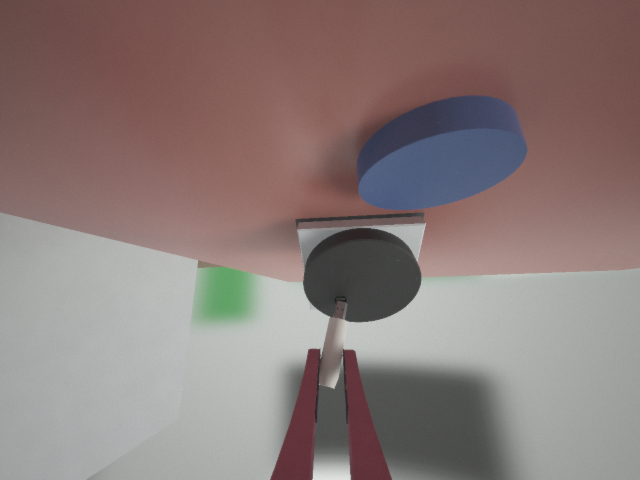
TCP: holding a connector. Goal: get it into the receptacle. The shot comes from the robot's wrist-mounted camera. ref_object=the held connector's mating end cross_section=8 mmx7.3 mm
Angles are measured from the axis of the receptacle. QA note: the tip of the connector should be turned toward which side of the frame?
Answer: Left
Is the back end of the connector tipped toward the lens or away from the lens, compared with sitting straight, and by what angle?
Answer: Away from the lens, 20°
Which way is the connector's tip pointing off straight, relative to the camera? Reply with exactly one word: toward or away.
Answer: toward
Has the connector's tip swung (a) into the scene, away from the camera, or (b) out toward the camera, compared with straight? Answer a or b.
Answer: b
